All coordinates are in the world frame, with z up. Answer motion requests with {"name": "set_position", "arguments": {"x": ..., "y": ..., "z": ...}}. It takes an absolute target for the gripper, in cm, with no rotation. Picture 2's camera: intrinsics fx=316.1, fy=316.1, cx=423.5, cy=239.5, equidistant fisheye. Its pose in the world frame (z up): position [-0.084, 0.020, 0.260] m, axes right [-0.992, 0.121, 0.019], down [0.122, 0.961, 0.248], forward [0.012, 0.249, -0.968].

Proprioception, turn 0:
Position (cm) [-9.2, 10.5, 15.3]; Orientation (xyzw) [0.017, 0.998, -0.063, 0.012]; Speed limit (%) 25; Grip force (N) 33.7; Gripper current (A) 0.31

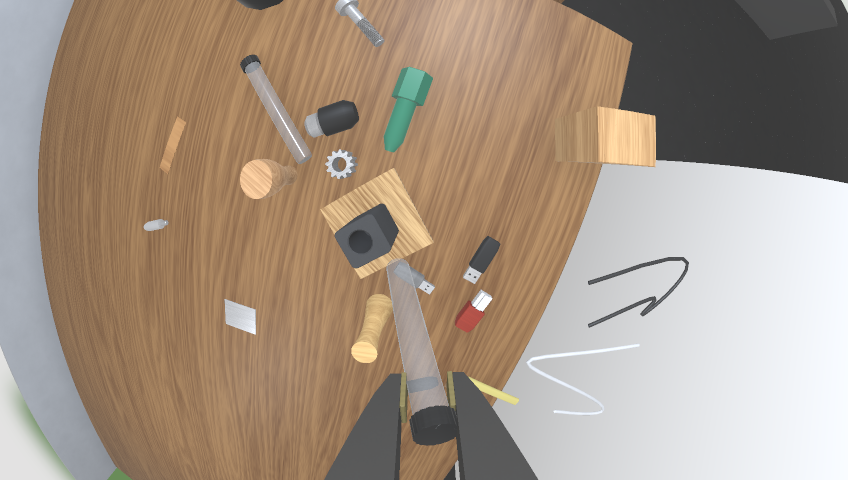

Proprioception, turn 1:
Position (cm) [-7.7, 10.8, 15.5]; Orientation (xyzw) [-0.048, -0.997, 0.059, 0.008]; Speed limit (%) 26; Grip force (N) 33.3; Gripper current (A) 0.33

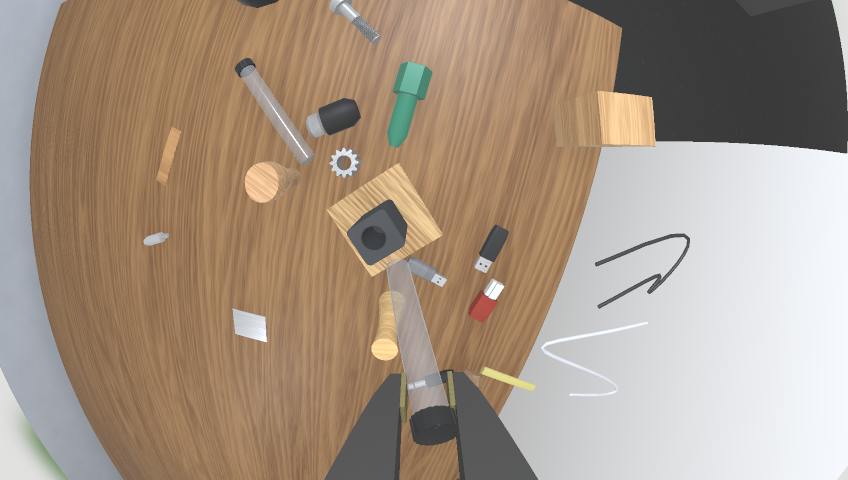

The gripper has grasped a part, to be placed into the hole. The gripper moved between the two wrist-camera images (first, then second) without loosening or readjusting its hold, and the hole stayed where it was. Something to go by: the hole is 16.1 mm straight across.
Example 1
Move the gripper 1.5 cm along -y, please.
{"name": "set_position", "arguments": {"x": -7.7, "y": 9.3, "z": 15.5}}
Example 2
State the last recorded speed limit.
26%
